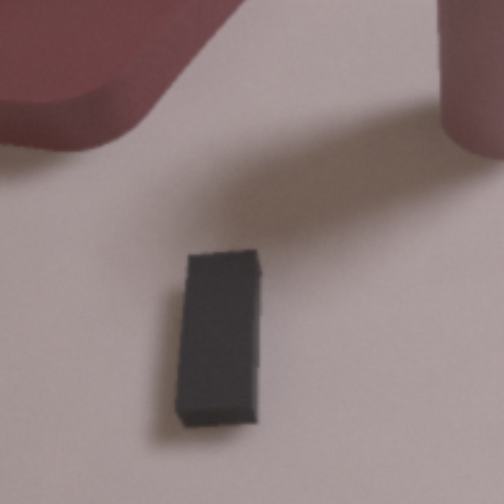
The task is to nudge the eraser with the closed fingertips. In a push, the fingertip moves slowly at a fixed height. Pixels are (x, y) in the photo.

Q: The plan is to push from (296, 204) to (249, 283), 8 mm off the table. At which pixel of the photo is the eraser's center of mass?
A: (220, 335)

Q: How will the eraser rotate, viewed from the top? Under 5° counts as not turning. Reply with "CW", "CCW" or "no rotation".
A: no rotation
